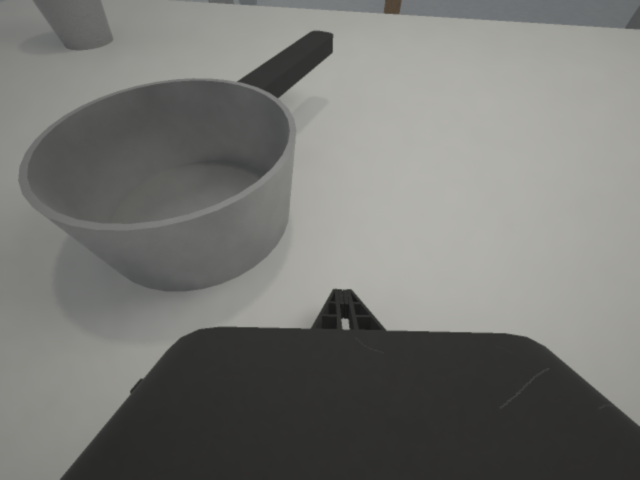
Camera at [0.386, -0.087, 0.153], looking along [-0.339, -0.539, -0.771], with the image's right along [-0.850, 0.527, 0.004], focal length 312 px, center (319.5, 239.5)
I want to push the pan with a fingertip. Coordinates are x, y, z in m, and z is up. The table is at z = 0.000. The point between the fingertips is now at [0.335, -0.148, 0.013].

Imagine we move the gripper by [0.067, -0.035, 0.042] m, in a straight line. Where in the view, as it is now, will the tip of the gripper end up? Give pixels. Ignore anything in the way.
[155, 256]

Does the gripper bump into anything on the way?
No.

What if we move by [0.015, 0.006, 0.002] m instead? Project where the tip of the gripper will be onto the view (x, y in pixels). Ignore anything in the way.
[324, 319]

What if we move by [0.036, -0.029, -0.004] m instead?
[255, 290]
